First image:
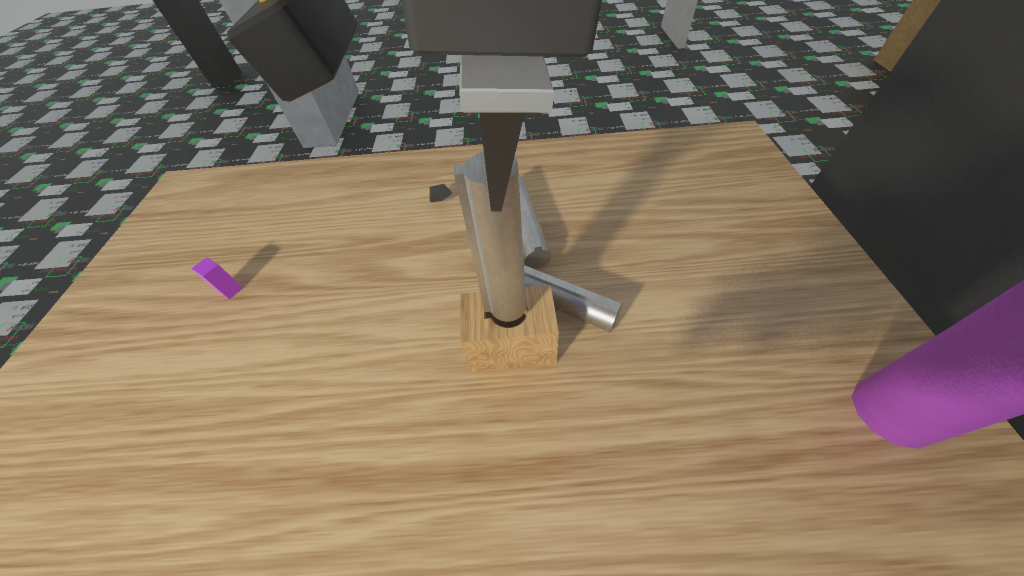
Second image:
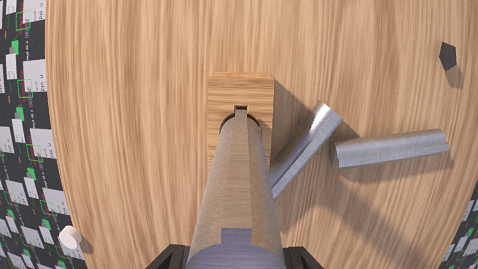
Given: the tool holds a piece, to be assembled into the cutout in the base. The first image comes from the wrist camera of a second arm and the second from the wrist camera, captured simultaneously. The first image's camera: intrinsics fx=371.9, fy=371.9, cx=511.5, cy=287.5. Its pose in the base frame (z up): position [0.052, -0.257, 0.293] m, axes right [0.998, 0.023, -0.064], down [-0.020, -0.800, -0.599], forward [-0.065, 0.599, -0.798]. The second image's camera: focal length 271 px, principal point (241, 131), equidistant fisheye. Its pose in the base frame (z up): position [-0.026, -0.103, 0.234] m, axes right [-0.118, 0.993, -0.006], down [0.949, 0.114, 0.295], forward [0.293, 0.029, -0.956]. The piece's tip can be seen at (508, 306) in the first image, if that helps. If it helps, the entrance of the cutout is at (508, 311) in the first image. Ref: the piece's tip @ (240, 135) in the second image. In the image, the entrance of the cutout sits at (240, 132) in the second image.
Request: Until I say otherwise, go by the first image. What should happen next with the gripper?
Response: It's lined up and straight, so slide it straight in.
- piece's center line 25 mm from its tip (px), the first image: (505, 286)
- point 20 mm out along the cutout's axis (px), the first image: (507, 296)
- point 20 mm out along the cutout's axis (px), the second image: (240, 142)
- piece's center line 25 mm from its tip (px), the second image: (240, 149)
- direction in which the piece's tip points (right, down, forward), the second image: [0.01, -0.30, 0.96]
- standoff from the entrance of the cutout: 7.3 mm
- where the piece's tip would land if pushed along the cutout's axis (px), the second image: (240, 132)
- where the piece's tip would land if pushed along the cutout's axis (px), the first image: (508, 311)
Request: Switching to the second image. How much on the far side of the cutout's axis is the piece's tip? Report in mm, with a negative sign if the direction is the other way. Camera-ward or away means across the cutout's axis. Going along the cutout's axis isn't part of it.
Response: 0.0
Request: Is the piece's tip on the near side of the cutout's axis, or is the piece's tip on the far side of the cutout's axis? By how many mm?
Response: 0.0 mm
